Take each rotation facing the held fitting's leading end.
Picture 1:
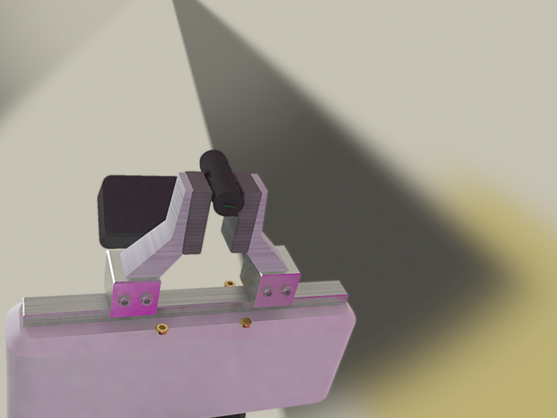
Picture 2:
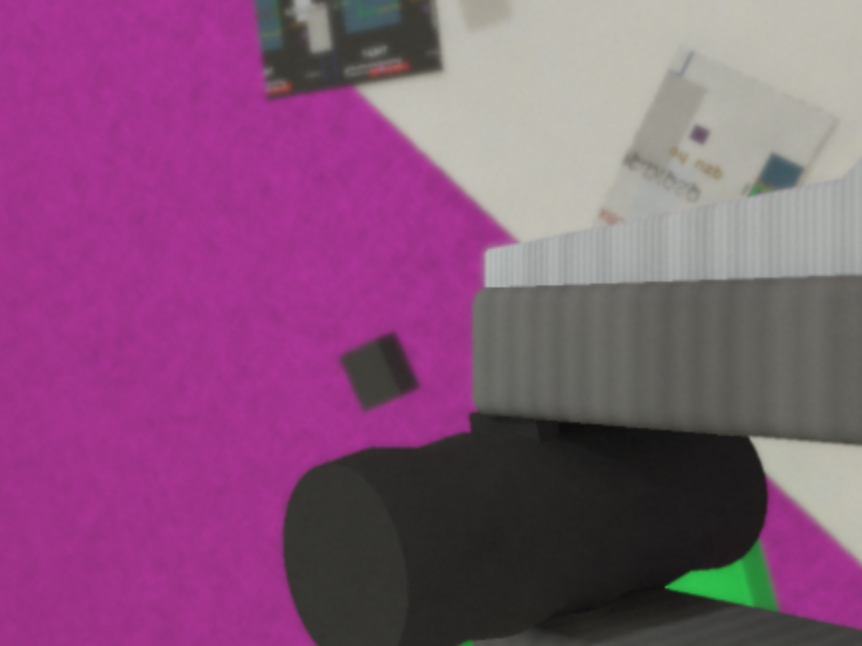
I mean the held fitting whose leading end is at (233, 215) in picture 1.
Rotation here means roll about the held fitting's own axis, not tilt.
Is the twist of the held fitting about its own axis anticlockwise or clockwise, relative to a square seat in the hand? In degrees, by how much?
9° clockwise
